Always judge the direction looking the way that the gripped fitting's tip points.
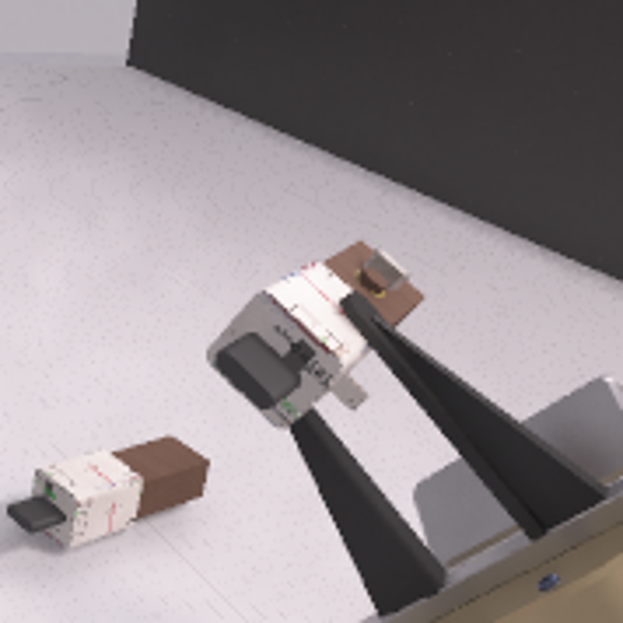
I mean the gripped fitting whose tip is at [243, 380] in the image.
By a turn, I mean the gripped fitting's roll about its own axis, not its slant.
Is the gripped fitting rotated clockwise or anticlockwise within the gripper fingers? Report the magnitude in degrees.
9.2 degrees clockwise
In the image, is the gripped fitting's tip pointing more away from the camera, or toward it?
toward
